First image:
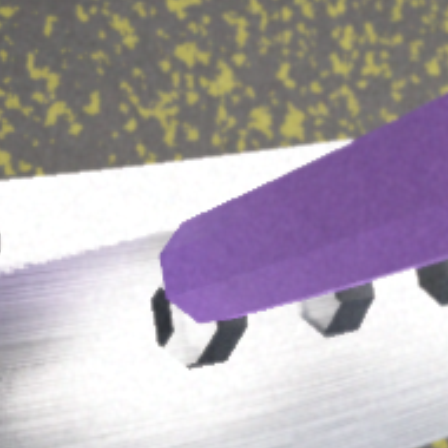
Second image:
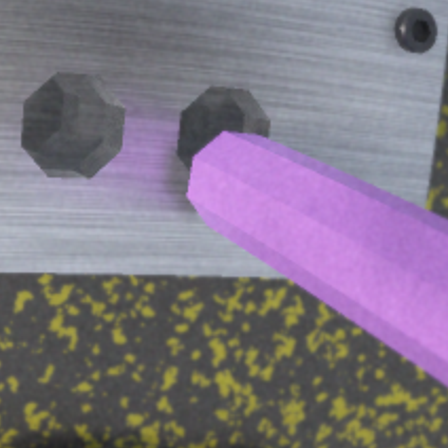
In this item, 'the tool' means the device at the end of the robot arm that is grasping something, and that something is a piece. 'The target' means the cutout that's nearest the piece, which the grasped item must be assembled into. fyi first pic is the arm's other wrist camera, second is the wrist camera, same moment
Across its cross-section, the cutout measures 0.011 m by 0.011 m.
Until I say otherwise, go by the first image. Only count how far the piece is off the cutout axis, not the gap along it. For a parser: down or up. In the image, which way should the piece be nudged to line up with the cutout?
down

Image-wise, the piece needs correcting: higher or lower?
Lower

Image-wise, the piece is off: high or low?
High

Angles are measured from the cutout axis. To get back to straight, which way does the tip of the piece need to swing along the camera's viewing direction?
Toward the camera

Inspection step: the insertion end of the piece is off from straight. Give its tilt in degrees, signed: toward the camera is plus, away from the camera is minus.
-3°

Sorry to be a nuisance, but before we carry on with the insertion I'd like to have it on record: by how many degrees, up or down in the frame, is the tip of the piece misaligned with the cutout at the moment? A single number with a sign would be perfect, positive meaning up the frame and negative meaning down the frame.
-4°

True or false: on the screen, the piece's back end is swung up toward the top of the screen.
True

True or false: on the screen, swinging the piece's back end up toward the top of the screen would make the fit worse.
True
